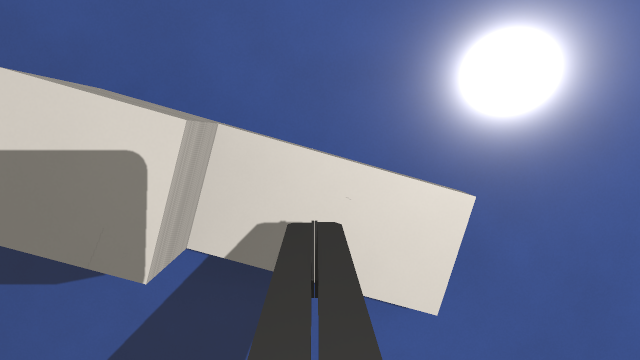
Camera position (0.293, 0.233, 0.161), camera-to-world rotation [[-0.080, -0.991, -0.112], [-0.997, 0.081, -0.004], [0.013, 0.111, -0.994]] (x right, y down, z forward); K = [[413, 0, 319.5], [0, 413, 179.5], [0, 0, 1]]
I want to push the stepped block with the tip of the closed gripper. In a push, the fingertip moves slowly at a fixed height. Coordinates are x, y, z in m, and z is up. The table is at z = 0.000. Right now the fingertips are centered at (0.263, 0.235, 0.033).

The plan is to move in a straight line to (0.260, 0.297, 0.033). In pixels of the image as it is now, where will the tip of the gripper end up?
(120, 254)

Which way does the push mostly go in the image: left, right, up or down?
left

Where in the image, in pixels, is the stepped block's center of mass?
(203, 189)

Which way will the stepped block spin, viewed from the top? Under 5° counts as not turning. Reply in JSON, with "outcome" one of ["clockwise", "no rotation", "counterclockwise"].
{"outcome": "clockwise"}

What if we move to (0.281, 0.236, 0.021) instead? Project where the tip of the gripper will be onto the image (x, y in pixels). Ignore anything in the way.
(308, 170)

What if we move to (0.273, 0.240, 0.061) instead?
(294, 218)

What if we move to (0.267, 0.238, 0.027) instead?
(305, 215)

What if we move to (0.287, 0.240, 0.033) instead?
(292, 155)
